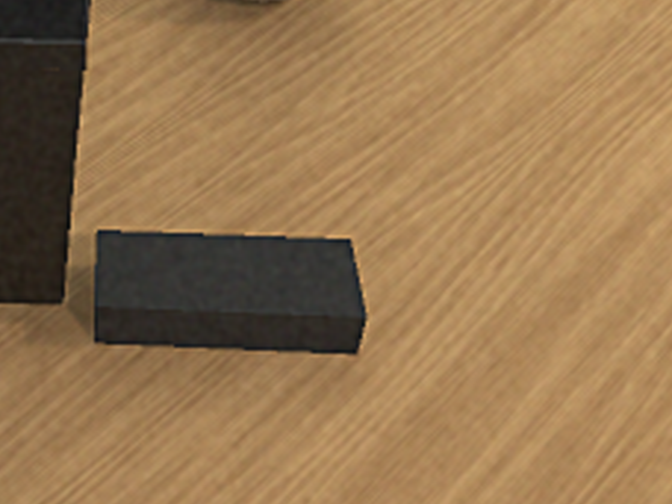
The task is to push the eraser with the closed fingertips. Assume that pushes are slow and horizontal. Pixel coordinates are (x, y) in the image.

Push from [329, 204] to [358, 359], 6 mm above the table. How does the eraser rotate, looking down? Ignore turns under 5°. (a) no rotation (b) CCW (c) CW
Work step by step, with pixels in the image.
In the image, it goes mostly down.
The center of mass is at [223, 290].
The push's line passes right of the center of mass.
Pushing down, right of the center of mass, turns it clockwise.
Answer: c
